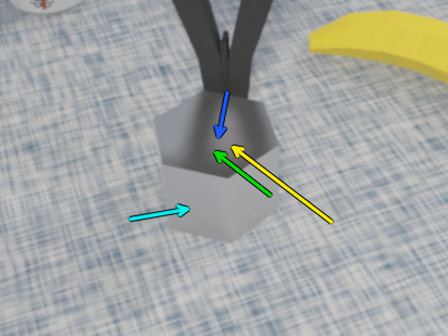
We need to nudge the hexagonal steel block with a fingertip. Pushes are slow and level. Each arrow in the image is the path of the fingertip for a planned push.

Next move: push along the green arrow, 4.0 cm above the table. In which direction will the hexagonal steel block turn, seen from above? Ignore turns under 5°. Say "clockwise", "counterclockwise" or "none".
clockwise
